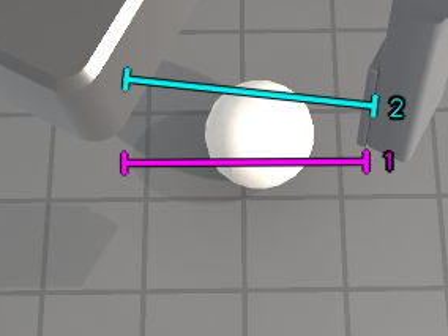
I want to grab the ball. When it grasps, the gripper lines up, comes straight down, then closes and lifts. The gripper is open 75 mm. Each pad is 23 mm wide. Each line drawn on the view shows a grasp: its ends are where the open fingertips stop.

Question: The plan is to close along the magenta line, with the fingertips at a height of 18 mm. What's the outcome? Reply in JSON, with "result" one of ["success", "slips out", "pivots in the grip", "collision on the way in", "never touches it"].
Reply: {"result": "success"}
